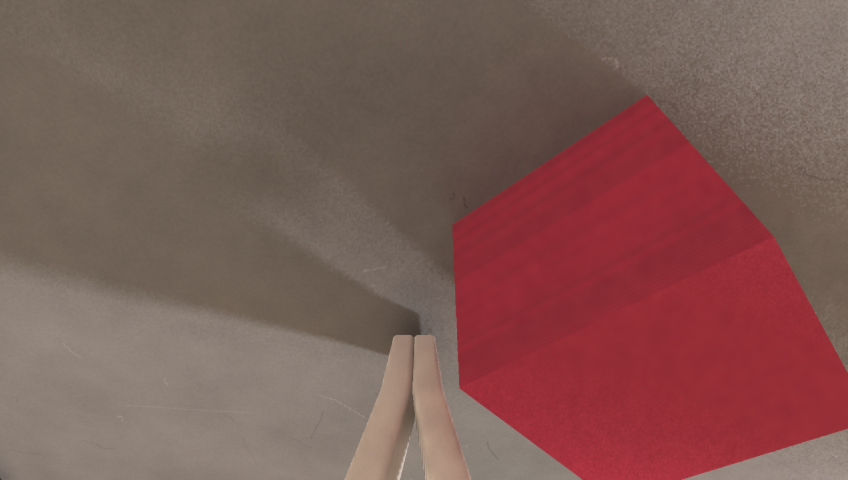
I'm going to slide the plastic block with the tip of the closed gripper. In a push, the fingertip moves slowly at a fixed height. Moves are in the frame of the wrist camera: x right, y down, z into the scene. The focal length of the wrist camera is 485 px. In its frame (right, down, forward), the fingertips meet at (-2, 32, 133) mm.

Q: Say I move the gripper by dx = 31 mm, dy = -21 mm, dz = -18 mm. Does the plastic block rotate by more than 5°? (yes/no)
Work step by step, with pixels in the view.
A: The push goes from (415, 355) to (546, 283).
In the view, it goes mostly right.
The center of mass is at (628, 307). Projected to the push's height, it's at (605, 253).
The push's line passes through the center of mass.
Pushing right, through the center of mass, slides it with almost no turn.
Answer: no
